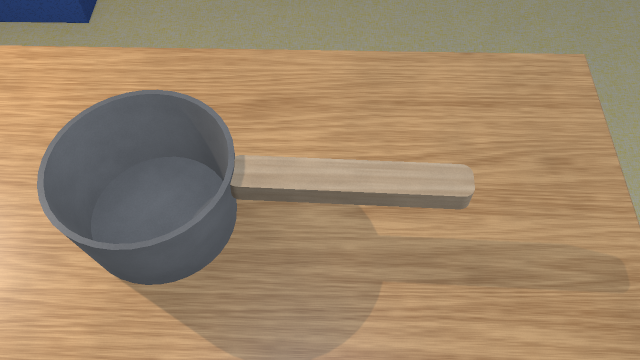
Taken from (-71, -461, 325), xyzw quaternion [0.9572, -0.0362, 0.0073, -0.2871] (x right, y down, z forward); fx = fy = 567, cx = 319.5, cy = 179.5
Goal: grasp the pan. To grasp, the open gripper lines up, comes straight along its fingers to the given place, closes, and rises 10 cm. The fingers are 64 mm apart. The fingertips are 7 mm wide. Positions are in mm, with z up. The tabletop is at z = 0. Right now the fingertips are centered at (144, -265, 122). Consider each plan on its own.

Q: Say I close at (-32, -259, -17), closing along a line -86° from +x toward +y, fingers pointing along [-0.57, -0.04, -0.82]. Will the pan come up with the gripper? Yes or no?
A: No

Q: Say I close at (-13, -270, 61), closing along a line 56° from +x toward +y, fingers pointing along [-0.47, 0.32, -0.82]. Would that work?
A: No

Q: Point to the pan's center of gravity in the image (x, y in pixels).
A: (170, 196)
